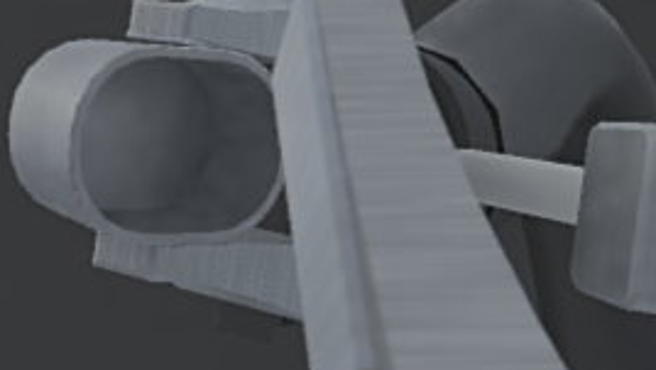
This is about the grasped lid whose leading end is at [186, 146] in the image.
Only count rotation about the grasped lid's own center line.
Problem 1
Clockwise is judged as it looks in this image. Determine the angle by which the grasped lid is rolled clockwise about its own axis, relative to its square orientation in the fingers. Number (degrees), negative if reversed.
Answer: -5
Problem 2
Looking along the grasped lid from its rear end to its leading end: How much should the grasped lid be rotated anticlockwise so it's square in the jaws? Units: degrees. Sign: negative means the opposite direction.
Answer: 5
